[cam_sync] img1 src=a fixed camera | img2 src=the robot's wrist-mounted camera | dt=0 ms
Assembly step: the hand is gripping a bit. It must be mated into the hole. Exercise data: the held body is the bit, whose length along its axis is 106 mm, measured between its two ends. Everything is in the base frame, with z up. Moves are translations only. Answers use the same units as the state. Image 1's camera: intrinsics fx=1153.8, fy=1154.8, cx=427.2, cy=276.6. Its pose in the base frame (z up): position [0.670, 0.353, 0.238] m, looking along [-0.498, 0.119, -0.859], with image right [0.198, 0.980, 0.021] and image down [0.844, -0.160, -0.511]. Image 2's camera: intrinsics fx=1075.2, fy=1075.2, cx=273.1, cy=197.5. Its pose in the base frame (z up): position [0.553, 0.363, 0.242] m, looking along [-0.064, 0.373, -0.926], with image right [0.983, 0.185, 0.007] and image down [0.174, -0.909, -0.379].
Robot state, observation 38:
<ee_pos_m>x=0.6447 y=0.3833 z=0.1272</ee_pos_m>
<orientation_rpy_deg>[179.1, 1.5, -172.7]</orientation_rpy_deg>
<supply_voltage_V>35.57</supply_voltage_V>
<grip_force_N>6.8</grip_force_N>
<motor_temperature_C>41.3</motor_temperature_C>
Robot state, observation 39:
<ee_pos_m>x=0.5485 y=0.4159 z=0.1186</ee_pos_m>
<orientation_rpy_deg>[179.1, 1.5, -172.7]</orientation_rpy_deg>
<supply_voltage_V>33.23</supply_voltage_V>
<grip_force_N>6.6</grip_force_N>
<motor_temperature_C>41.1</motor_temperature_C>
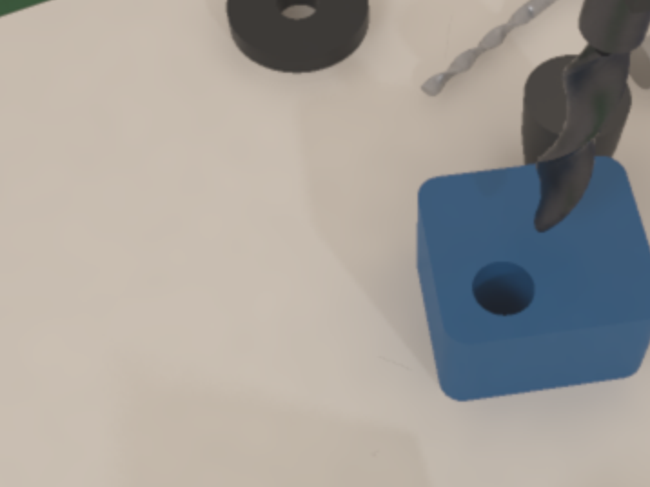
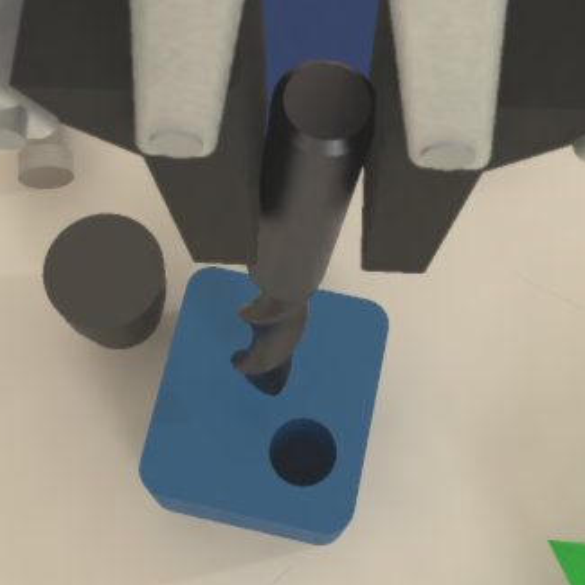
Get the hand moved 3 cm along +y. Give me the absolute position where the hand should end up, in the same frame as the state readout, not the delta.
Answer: x=0.5485 y=0.4459 z=0.1186
